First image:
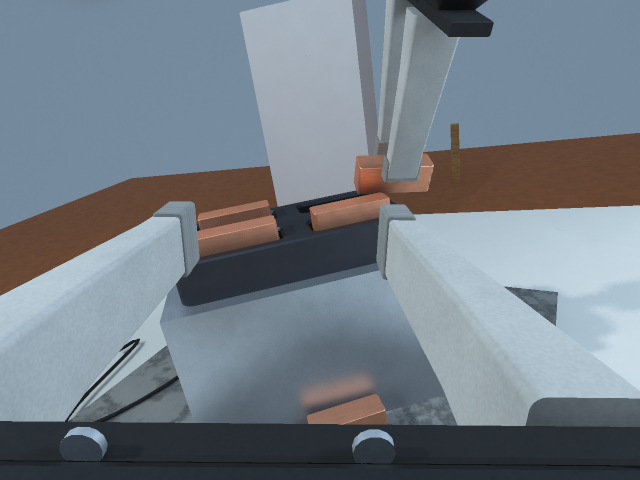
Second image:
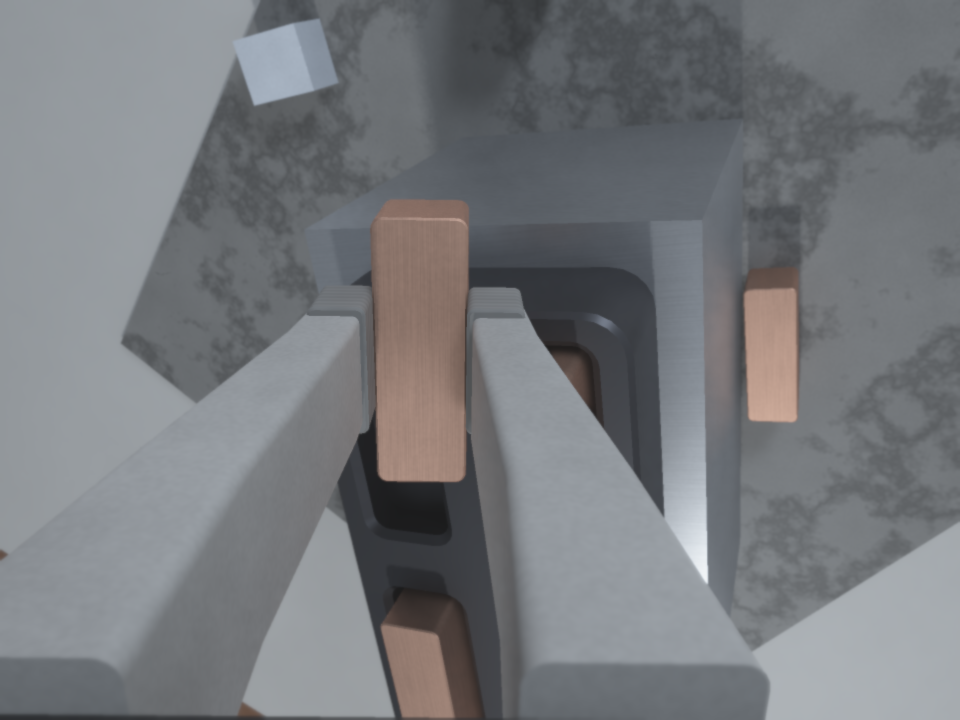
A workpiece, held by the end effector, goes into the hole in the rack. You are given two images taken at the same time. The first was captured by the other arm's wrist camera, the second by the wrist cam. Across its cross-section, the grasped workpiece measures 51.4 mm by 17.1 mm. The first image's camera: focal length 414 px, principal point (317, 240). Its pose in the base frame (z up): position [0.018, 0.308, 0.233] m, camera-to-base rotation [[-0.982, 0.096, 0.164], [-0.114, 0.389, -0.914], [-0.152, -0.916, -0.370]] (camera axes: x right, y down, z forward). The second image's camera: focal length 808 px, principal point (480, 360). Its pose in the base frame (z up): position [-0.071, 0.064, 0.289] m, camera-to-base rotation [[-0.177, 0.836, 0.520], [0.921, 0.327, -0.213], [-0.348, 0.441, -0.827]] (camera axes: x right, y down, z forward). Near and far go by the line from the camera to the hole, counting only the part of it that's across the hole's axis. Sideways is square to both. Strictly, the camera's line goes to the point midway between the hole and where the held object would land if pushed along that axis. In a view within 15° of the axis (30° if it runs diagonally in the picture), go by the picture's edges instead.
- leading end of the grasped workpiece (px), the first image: (390, 186)
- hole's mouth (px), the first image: (335, 201)
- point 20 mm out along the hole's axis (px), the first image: (331, 175)
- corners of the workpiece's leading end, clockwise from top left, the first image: (353, 181), (421, 178), (428, 191), (357, 194)
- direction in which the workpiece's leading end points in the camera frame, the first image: [-0.03, 0.75, 0.66]
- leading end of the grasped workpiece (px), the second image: (427, 323)
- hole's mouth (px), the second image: (390, 445)
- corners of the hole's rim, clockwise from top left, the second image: (329, 341), (410, 344), (447, 541), (373, 532)
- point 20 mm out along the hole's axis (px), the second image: (351, 492)
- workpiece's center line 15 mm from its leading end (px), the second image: (422, 347)
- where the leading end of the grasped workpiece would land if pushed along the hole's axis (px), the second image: (443, 307)
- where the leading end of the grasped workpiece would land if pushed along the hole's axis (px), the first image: (391, 198)
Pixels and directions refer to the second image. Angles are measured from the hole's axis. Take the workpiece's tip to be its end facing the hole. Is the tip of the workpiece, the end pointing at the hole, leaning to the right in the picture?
No
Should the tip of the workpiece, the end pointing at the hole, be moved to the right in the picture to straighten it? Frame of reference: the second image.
Yes
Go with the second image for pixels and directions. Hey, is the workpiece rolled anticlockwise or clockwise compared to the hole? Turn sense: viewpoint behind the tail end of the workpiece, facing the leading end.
clockwise
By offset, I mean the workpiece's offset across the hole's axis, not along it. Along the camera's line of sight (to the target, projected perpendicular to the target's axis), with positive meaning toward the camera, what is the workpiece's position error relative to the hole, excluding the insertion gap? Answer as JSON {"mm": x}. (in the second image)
{"mm": 40}
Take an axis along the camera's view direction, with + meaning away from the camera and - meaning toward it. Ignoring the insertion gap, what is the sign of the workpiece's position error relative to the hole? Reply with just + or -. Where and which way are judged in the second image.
-
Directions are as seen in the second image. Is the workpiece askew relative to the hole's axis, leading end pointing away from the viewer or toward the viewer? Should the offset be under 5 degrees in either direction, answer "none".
away
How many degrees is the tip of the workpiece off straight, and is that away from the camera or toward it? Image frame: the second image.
19.3°, away from the camera
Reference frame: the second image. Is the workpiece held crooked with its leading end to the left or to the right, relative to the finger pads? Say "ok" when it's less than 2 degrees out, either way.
ok
